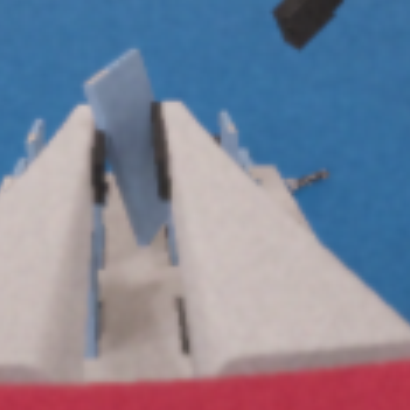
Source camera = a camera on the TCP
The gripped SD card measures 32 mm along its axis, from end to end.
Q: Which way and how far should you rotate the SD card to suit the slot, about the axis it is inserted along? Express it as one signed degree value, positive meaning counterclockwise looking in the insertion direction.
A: +21.0°
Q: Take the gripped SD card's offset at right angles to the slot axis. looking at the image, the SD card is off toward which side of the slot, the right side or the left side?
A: the left side
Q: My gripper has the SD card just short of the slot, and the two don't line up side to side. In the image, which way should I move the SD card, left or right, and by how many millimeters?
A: Right, 3.7 mm
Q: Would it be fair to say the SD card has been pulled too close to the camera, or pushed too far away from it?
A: pushed
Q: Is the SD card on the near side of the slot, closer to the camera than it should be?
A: No
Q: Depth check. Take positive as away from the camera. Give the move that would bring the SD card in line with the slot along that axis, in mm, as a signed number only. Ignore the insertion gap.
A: -9.8
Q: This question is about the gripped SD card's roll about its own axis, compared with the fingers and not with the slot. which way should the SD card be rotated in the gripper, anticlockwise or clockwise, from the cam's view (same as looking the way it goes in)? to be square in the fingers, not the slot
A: anticlockwise
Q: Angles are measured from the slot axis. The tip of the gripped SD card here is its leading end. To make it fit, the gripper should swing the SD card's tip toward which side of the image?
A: Left
